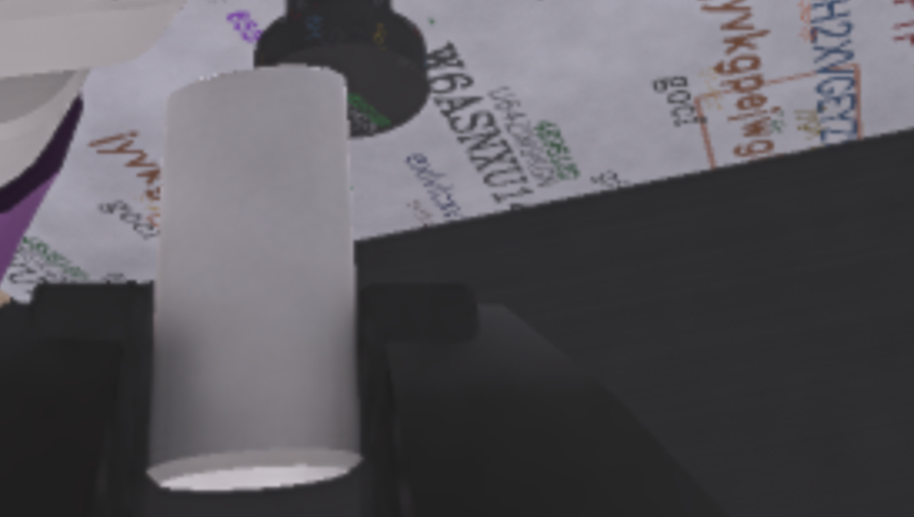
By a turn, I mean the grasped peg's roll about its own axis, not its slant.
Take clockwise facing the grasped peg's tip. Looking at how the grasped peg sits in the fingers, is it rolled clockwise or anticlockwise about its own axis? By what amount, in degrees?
12.7° clockwise

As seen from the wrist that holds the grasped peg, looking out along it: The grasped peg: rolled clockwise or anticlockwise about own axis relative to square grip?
Anticlockwise
